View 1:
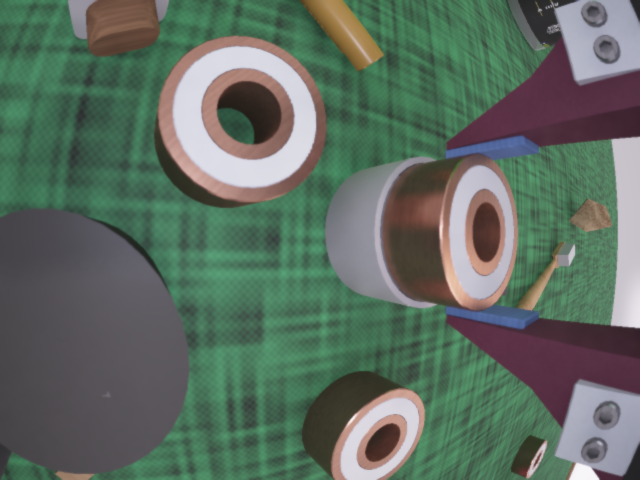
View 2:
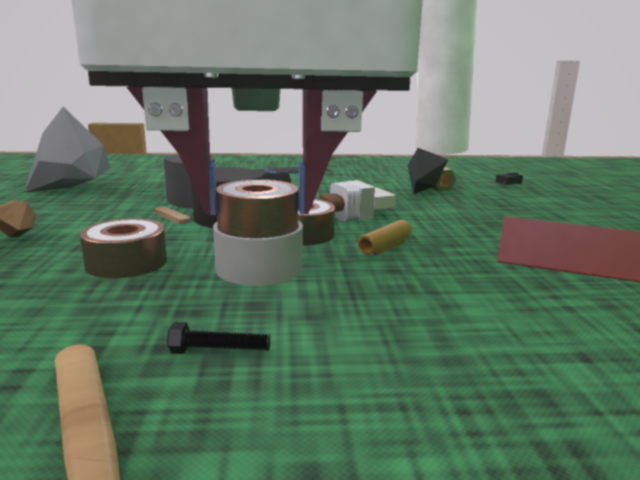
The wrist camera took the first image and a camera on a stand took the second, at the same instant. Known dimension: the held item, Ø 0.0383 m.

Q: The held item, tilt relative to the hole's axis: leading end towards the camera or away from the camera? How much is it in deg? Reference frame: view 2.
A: 0°
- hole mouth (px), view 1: (431, 232)
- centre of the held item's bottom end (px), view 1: (432, 232)
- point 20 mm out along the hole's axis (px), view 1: (494, 232)
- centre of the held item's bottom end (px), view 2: (258, 224)
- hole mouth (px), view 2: (258, 225)
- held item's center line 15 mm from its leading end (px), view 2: (257, 193)
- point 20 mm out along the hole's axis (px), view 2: (257, 184)
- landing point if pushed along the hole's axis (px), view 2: (258, 225)
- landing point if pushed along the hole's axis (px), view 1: (431, 232)
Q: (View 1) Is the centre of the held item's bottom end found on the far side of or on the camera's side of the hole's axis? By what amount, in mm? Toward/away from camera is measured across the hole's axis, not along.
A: 0 mm
